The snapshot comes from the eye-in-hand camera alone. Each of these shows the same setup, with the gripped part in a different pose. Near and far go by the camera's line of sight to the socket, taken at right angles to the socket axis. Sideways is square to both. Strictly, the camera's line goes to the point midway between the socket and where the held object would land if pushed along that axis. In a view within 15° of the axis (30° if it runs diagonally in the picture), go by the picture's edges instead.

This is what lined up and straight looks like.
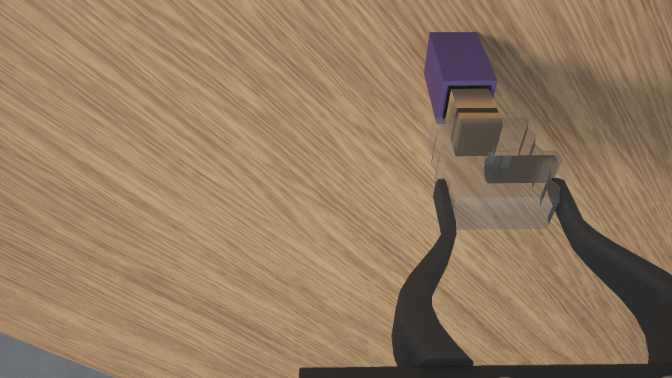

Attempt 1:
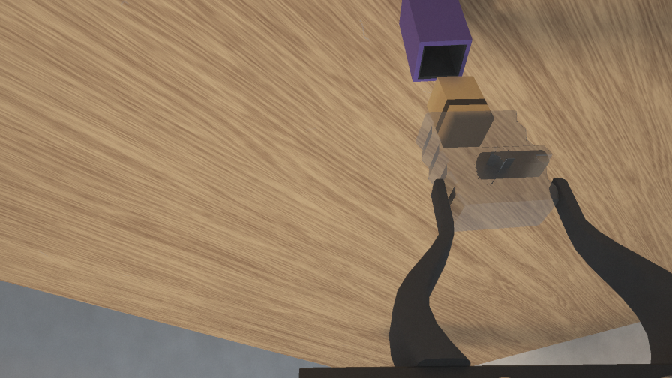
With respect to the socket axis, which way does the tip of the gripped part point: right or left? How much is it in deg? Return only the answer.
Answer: left, 5.5°
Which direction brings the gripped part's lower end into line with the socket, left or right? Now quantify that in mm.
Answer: right, 0.2 mm
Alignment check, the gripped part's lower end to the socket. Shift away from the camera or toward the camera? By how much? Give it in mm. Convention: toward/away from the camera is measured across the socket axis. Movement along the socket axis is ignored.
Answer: toward, 0.2 mm
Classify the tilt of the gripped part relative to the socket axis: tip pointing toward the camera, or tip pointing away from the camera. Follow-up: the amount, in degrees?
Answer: away, 0.5°
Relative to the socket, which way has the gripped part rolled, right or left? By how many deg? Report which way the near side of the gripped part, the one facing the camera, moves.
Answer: right, 7.4°
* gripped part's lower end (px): (449,90)
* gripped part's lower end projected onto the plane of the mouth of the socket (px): (441,62)

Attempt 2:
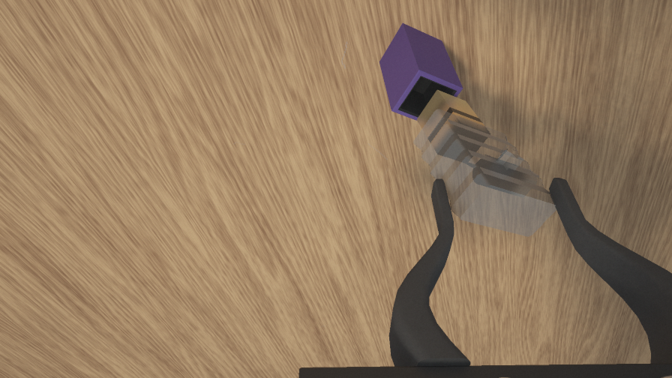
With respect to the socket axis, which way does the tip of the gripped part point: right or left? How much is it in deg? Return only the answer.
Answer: left, 8.9°
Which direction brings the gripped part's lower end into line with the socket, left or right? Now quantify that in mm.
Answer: left, 3.5 mm
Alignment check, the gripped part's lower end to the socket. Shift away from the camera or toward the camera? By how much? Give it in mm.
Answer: toward, 4.3 mm
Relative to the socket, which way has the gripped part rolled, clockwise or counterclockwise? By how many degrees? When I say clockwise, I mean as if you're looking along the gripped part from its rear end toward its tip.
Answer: clockwise, 2.5°
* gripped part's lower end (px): (440,109)
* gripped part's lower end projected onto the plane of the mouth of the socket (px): (439,105)
